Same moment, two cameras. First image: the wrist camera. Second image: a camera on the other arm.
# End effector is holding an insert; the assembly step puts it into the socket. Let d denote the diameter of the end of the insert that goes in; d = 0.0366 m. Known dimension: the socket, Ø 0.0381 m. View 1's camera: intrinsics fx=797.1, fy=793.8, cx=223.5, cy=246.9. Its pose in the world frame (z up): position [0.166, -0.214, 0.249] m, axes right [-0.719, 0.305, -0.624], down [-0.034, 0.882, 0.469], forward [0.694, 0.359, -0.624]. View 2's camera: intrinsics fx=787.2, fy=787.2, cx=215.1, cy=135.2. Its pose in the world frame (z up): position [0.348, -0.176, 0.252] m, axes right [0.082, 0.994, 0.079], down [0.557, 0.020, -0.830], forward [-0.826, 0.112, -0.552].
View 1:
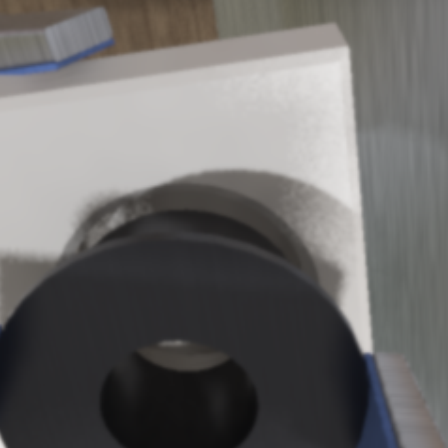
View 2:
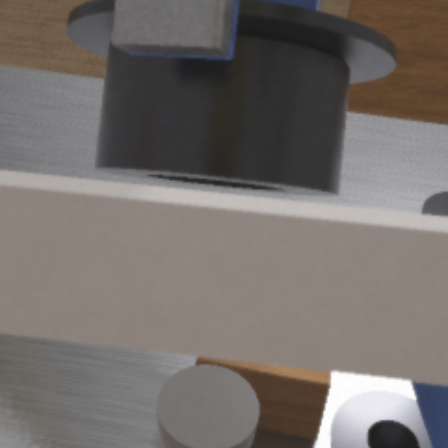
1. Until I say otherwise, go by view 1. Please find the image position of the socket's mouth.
(186, 306)

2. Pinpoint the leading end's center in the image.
(186, 316)

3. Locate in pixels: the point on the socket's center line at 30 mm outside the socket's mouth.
(176, 435)

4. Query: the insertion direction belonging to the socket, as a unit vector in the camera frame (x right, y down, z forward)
[0.00, -0.47, 0.88]

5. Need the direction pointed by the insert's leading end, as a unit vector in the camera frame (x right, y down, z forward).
[0.00, -0.47, 0.88]

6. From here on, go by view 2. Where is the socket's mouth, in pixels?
(212, 200)

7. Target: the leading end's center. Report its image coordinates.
(216, 183)

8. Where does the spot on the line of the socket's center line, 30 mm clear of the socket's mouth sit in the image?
(233, 4)

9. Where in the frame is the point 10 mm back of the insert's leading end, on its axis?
(223, 116)

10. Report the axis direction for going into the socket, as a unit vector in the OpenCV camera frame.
[-0.11, 0.99, -0.10]

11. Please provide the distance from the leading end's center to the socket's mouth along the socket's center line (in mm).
3

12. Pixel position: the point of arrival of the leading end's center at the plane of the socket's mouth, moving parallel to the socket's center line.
(214, 200)

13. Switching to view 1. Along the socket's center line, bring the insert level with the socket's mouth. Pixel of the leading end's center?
(187, 307)

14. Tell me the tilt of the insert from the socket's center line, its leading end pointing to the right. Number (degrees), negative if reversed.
0
